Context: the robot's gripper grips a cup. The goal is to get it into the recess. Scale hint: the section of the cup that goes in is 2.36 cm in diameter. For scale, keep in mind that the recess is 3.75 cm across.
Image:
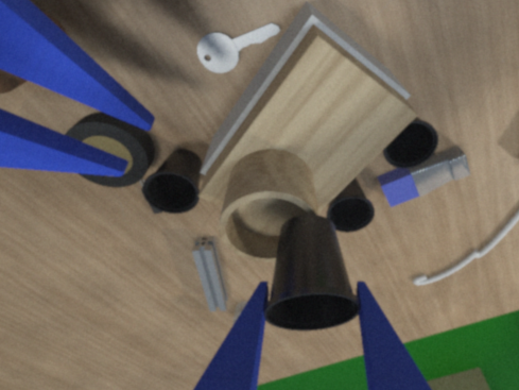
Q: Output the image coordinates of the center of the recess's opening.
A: (269, 230)
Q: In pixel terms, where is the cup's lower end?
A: (307, 230)
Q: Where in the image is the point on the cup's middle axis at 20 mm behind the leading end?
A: (310, 275)
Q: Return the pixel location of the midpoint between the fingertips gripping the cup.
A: (312, 287)
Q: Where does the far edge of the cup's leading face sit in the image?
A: (306, 245)
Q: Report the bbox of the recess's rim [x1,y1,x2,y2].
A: [226, 198, 312, 258]
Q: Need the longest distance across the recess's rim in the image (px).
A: 87
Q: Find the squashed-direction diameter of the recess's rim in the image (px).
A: 60
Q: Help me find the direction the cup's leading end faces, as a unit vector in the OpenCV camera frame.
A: [-0.06, -0.68, 0.73]
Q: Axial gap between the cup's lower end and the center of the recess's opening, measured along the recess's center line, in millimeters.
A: 2 mm
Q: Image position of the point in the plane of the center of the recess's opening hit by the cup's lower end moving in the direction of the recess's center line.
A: (307, 227)
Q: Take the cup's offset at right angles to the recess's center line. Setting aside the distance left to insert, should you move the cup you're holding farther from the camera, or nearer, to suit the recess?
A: Farther
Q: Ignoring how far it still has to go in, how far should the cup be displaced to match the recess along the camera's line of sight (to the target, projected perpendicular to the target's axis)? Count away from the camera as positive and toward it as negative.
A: +1 mm
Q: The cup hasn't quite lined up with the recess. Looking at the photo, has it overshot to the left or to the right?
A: It has overshot to the right.
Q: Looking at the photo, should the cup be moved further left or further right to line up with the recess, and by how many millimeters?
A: Further left, 16 mm
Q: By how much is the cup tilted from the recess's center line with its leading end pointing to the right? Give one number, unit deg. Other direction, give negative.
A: 0
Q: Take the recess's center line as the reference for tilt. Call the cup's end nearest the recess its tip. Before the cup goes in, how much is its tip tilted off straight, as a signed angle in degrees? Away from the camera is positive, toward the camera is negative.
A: -10°
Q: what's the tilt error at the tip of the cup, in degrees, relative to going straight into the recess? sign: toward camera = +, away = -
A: +10°
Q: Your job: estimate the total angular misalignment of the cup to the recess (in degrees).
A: 10
